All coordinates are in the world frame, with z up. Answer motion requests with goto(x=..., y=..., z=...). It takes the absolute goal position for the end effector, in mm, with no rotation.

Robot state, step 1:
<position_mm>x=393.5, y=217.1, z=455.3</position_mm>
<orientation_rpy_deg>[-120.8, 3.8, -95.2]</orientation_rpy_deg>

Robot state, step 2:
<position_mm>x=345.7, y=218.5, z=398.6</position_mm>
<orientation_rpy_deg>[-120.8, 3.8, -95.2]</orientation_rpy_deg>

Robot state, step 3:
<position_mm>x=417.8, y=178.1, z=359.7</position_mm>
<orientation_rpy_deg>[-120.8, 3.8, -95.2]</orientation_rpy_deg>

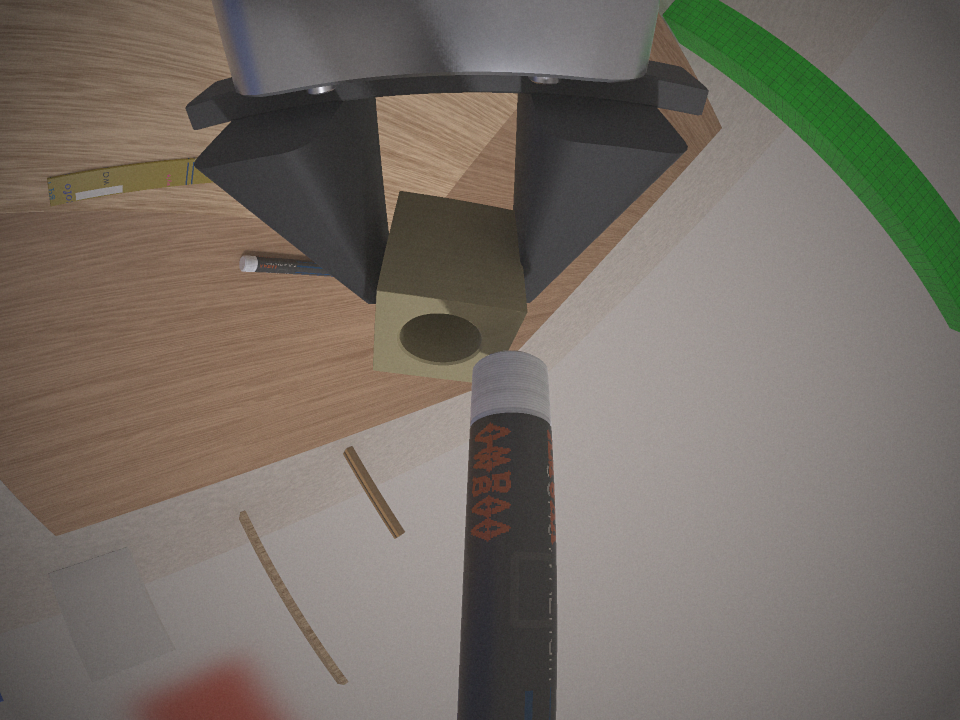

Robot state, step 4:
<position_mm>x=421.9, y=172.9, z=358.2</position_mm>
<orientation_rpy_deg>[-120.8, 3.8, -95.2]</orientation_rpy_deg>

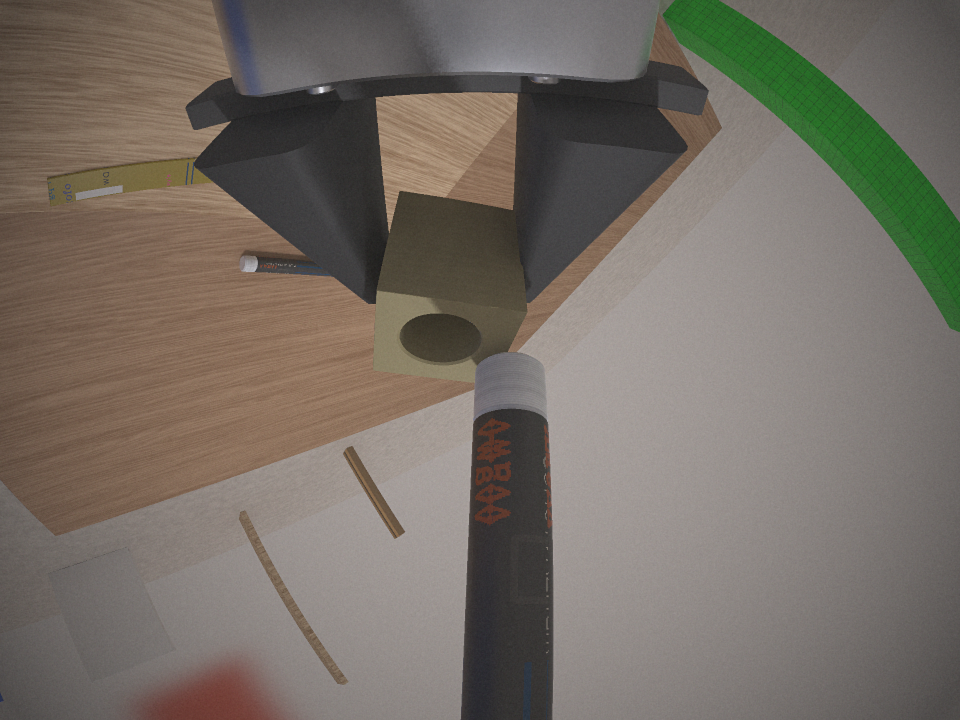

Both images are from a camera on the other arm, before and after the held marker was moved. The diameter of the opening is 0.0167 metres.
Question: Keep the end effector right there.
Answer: goto(x=421.9, y=172.9, z=358.2)
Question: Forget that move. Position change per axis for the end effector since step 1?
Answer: x=28.4, y=-44.2, z=-97.1
